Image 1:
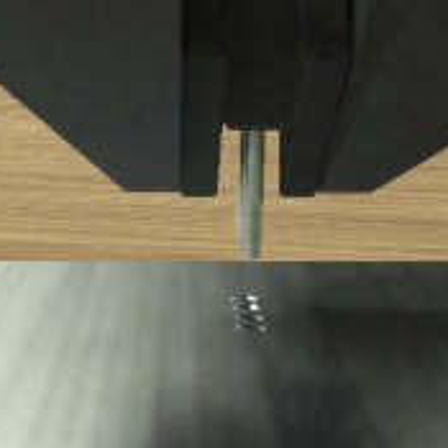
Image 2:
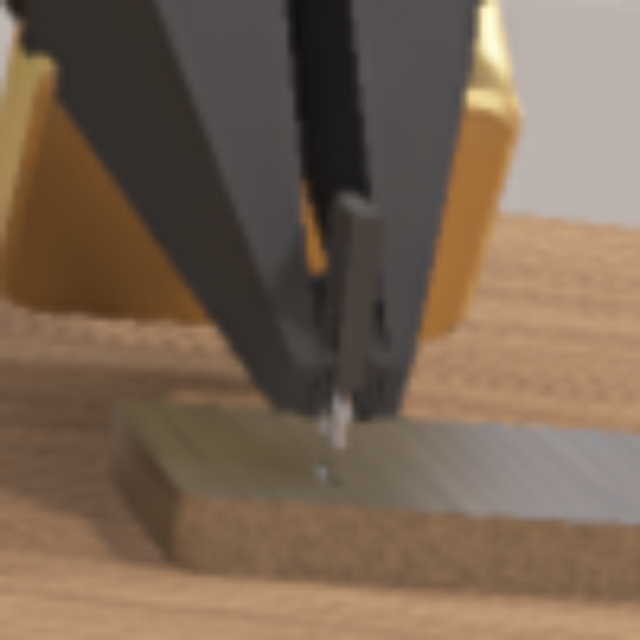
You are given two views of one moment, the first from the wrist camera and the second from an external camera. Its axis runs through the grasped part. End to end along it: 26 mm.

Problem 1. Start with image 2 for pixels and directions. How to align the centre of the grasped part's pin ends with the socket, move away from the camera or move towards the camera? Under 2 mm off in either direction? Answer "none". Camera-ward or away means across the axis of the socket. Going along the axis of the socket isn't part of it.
none
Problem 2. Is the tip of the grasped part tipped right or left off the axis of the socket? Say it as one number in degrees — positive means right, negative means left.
0
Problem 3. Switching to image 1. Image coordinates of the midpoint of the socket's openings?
(246, 312)
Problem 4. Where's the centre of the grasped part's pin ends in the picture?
(248, 245)
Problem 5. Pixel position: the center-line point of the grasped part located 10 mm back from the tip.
(253, 45)
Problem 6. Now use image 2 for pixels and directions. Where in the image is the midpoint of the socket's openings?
(328, 472)
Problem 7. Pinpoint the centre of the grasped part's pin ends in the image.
(332, 439)
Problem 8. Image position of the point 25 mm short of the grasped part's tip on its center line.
(357, 215)
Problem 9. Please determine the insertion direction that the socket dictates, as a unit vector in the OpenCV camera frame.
[-0.12, 0.98, 0.18]
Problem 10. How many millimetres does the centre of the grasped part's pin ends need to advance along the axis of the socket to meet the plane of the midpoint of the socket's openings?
4 mm
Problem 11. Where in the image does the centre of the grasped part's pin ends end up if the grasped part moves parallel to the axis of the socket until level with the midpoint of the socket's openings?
(328, 472)
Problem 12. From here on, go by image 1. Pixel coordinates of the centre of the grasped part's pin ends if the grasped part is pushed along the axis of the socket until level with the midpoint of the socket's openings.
(246, 312)
